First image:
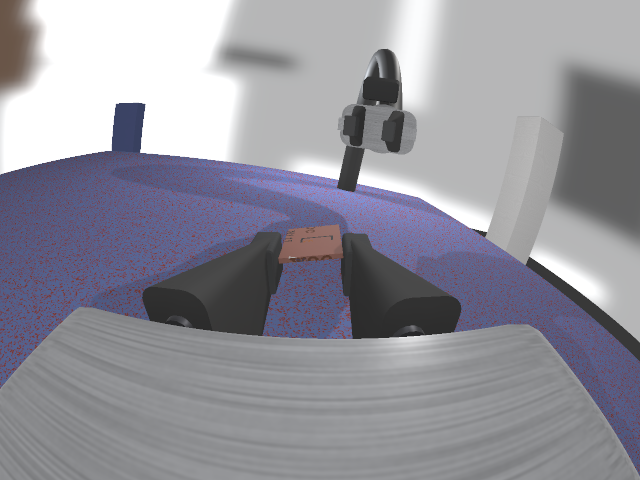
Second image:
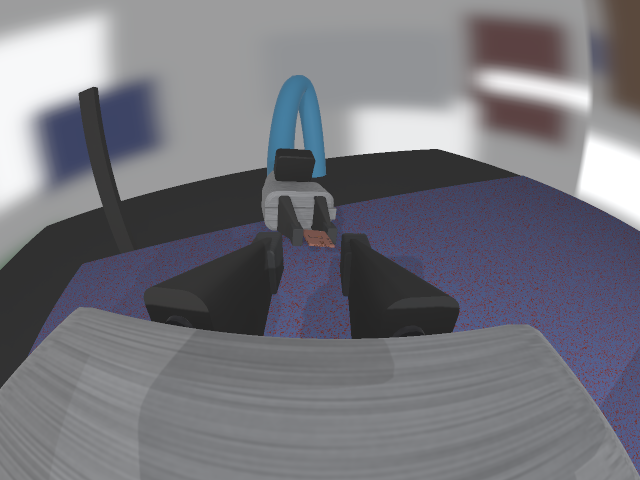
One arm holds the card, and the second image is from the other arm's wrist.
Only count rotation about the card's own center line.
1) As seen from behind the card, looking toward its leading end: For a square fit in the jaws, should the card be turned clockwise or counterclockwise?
clockwise
